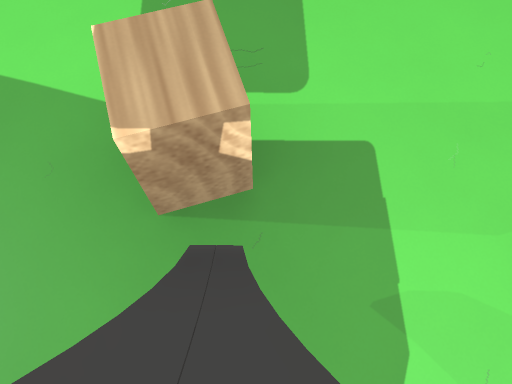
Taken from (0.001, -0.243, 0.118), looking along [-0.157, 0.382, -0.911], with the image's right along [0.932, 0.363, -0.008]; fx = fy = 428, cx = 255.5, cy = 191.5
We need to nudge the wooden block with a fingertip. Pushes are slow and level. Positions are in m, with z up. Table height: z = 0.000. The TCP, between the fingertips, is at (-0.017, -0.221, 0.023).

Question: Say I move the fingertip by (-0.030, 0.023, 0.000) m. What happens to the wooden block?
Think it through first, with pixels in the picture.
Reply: The push goes from (217, 255) to (145, 135).
In the picture, it goes mostly up.
The center of mass is at (182, 117).
The push's line passes left of the center of mass.
Pushing up, left of the center of mass, turns it clockwise.
Answer: It slides, and turns clockwise by about 30° (seen from above).
